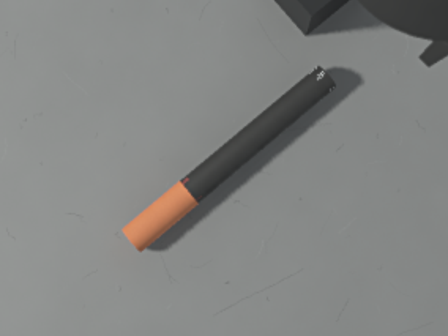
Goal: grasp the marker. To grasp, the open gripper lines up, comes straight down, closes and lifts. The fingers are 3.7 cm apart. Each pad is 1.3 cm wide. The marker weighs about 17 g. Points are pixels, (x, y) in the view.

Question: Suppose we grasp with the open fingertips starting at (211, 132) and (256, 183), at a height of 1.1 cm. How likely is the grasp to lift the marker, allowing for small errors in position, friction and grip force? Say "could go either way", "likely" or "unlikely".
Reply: could go either way
